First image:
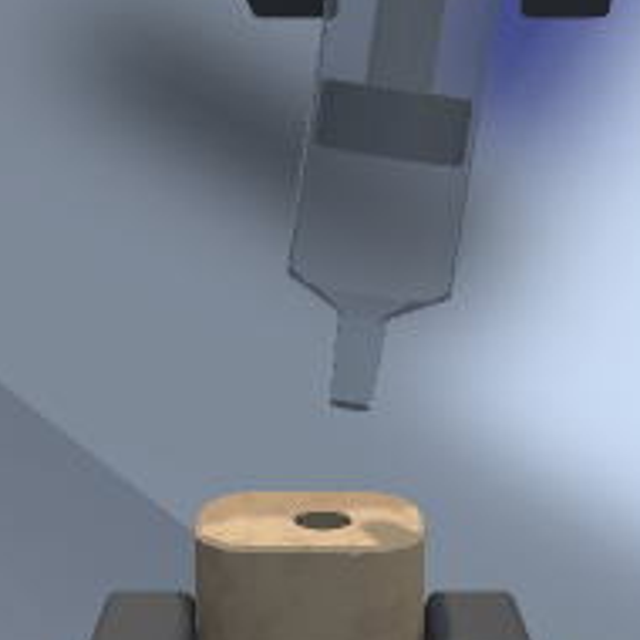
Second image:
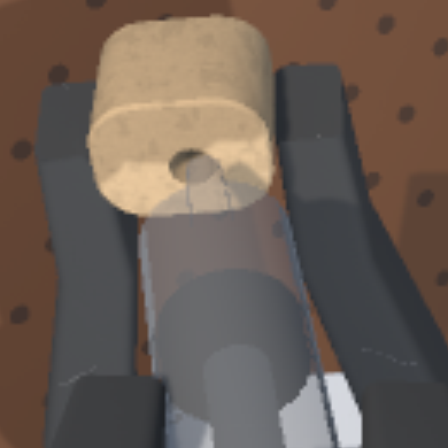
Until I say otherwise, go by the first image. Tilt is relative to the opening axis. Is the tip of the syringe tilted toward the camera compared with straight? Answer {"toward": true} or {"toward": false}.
{"toward": true}

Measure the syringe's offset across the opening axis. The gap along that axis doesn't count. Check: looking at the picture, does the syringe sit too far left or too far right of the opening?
Too far right

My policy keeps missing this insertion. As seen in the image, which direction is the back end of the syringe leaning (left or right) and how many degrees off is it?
Right, 9 degrees

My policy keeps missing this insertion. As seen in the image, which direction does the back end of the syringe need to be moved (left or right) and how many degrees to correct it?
Left, 9 degrees

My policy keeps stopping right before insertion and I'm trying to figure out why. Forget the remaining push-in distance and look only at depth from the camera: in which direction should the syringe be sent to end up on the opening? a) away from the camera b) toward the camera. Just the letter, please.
b

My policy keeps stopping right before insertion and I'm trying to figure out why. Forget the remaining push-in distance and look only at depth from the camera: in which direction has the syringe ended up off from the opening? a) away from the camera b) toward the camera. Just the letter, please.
a
